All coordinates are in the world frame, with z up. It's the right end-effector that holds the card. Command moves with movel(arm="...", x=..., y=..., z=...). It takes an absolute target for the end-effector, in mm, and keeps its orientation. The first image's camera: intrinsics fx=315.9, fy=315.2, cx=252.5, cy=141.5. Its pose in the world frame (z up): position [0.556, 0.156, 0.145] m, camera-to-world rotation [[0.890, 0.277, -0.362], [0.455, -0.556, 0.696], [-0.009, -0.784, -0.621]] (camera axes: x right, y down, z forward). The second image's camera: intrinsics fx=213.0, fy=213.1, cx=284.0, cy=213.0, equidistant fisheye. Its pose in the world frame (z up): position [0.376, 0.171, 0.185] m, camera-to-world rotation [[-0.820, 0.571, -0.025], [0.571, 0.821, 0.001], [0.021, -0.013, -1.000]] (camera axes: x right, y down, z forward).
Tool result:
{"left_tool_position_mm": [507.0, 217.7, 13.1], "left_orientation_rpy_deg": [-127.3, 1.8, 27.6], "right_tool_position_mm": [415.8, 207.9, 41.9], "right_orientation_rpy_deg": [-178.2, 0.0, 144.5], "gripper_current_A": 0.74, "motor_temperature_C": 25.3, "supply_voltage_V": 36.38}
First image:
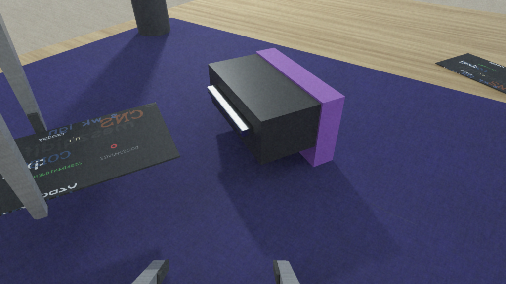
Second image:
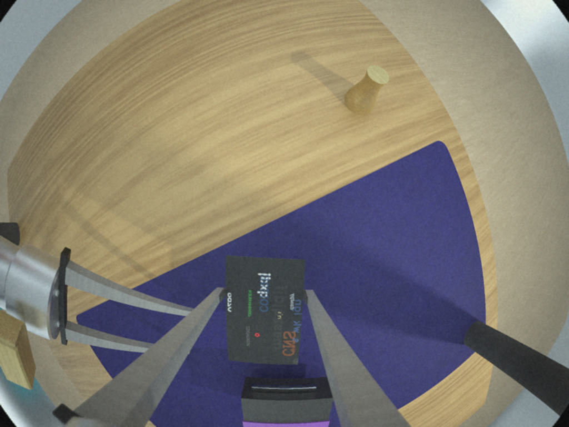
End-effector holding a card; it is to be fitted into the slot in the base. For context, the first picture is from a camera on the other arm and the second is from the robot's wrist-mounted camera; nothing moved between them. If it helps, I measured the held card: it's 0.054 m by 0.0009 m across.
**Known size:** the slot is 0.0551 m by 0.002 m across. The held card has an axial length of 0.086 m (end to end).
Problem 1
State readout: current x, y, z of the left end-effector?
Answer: [507.0, 217.7, 13.1]
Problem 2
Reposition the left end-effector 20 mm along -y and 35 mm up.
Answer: movel(arm="left", x=507.0, y=197.7, z=48.1)
